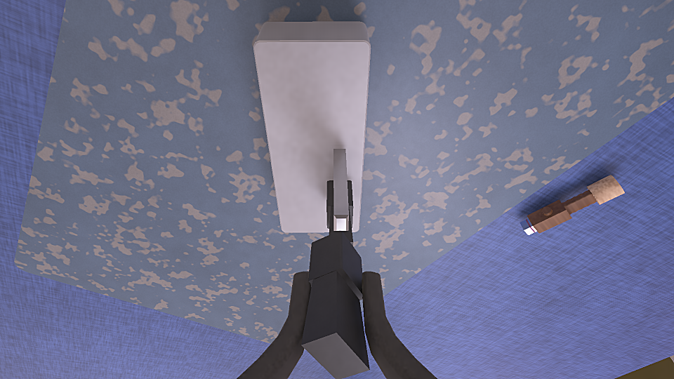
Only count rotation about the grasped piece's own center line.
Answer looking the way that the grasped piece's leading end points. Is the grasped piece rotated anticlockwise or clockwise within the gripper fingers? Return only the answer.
anticlockwise

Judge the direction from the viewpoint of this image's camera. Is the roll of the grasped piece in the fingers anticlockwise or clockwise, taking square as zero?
anticlockwise

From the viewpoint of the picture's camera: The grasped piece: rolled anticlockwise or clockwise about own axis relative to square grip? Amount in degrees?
29° anticlockwise
